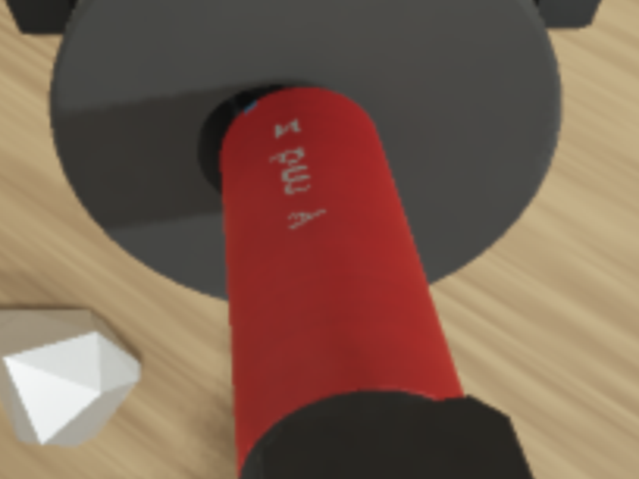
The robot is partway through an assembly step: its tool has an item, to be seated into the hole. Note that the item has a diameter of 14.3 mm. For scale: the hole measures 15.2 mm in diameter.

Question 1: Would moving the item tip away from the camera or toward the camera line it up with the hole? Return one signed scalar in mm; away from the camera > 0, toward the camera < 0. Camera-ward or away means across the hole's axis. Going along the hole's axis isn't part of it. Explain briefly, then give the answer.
Leading end at [300, 153], hole at [278, 152]
Gap along the axis ≈ 2.1 mm
Pushed straight in, it lands at [300, 139]
Its miss has a component of 13.4 px toward the camera
Scale that way ≈ 8.59 px/mm
Offset = 13.4 / 8.59 = 1.6 mm
=> 1.6
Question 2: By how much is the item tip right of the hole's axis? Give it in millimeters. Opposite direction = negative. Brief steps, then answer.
Leading end at [300, 153], hole at [278, 152]
Gap along the axis ≈ 2.1 mm
Pushed straight in, it lands at [300, 139]
Its miss has a component of 21.9 px right
Scale that way ≈ 10.81 px/mm
Offset = 21.9 / 10.81 = 2.0 mm
=> 2.0
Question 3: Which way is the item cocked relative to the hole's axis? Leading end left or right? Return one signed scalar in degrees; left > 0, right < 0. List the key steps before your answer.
Leading end at [300, 153]
20 mm back along its center line: [330, 314]
If it were straight, that would be at [300, 329]
The difference has a component of 29.4 px right
At about 14.12 px/mm, that's 29.4 / 14.12 = 2.1 mm
Its tail end leans asin(2.1 / 20) = 6° that way, so its leading end points left
=> 6
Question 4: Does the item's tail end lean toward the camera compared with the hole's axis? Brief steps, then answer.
If it were straight, the item would be seen about 38° from end-on
It's seen about 35° from end-on
Its tail end leans 38 - 35 = 3° toward the camera, so its leading end points away from the camera
=> yes
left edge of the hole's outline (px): [196, 151]
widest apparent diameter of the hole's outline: 163 px
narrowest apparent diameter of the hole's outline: 128 px
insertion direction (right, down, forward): [0.01, -0.51, 0.86]
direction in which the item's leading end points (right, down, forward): [-0.10, -0.45, 0.89]
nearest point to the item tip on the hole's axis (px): [277, 167]
